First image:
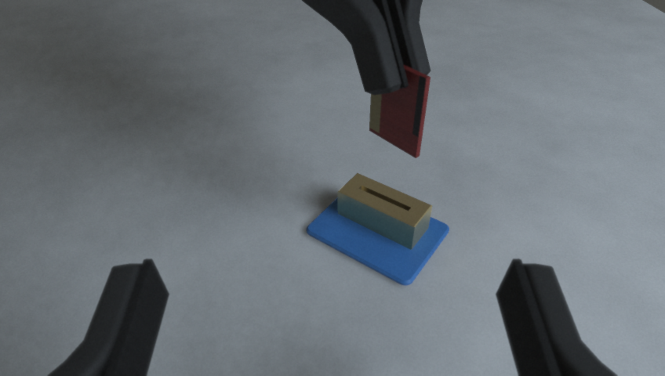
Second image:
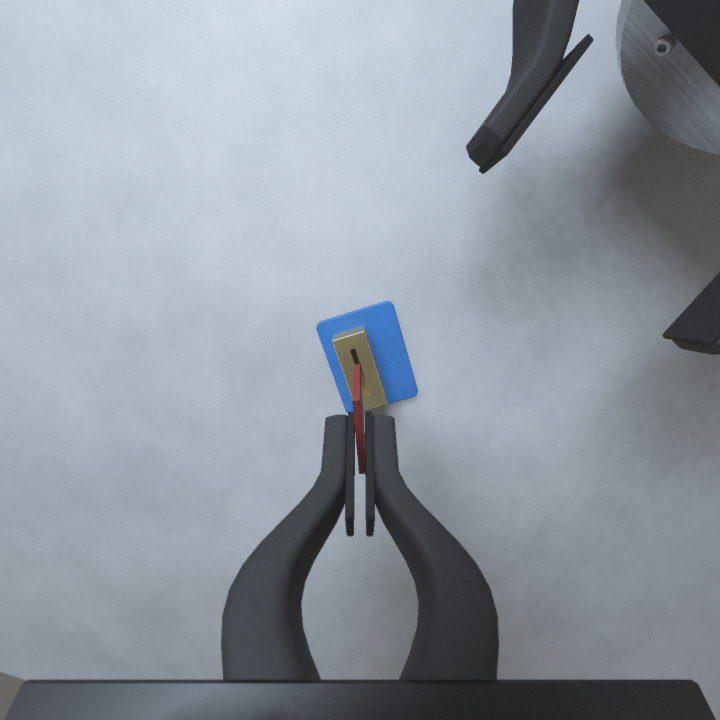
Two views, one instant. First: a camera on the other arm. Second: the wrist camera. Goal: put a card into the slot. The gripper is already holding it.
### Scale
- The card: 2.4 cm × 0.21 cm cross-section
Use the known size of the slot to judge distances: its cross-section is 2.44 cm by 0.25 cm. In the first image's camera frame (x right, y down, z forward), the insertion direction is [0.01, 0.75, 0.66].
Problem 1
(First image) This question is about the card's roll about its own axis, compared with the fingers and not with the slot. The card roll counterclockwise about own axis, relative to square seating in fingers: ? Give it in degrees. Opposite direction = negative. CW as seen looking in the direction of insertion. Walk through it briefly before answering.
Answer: Across its leading end, its midline runs from (371, 129) to (417, 157)
Square in the fingers, that would run from (372, 129) to (415, 158)
So it's rolled about 4° counterclockwise
Final answer: 4

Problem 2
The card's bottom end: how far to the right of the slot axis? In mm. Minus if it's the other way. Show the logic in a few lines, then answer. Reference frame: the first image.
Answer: Leading end at (393, 143), slot at (384, 197)
Gap along the axis ≈ 29.0 mm
Pushed straight in, it lands at (388, 199)
Its miss has a component of 4.2 px right
Scale that way ≈ 2.4 px/mm
Offset = 4.2 / 2.4 = 1.8 mm
Final answer: 1.8

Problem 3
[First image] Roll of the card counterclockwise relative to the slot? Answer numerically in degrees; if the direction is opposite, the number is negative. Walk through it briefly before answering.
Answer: Across its leading end, its midline runs from (371, 129) to (417, 157)
Matched to the slot, that would run from (366, 132) to (421, 154)
So it's rolled about 13° clockwise
Final answer: -13

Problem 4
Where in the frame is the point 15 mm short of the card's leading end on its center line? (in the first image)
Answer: (396, 109)

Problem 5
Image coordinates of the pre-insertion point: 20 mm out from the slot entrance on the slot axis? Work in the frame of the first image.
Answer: (387, 160)

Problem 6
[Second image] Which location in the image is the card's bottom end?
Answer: (359, 394)

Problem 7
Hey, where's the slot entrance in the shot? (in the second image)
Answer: (360, 373)

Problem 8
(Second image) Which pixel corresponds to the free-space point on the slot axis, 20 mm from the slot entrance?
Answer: (360, 389)

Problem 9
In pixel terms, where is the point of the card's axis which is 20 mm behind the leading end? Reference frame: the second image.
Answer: (359, 418)

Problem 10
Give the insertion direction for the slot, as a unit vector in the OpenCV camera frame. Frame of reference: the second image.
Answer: [0.00, -0.29, 0.96]

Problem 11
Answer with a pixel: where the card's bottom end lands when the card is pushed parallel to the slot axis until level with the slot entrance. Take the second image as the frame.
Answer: (359, 369)

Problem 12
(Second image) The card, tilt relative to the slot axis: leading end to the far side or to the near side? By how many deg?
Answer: 0 degrees
